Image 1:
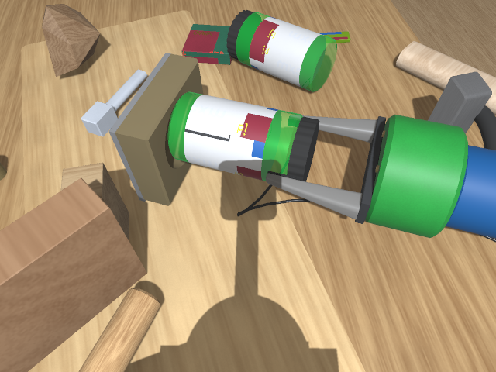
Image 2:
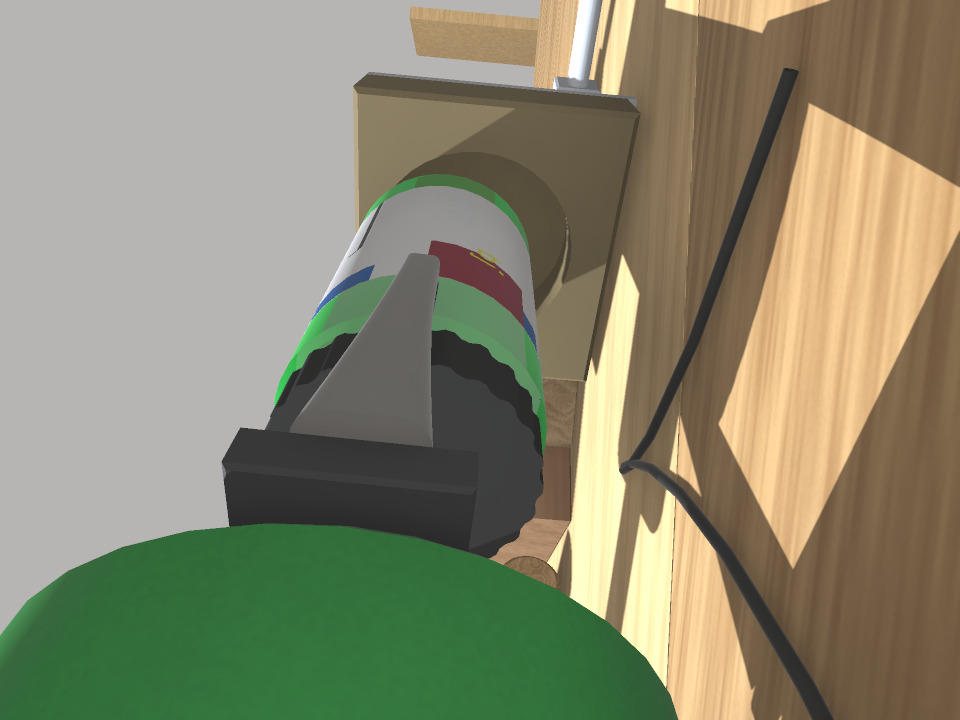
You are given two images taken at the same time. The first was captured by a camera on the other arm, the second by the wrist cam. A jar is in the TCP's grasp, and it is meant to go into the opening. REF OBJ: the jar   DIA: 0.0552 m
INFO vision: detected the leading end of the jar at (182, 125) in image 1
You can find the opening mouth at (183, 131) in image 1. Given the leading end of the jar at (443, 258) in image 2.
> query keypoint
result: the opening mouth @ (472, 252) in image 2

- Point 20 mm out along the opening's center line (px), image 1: (205, 136)
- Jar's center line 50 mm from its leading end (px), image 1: (241, 138)
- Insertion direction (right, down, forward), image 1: [-0.95, -0.24, 0.21]
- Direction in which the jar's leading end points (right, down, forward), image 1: [-0.95, -0.24, 0.21]
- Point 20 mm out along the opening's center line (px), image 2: (470, 277)
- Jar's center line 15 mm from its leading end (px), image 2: (439, 277)
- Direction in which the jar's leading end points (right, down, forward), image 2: [0.03, -0.52, 0.85]
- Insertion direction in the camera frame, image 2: [0.03, -0.52, 0.85]
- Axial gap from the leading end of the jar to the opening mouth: 2.1 mm
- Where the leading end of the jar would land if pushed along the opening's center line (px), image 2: (443, 255)
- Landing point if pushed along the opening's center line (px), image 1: (180, 125)
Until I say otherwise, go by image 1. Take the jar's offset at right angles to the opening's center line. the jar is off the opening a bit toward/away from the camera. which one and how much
toward, 8.3 mm
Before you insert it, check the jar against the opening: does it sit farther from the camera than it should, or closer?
Closer
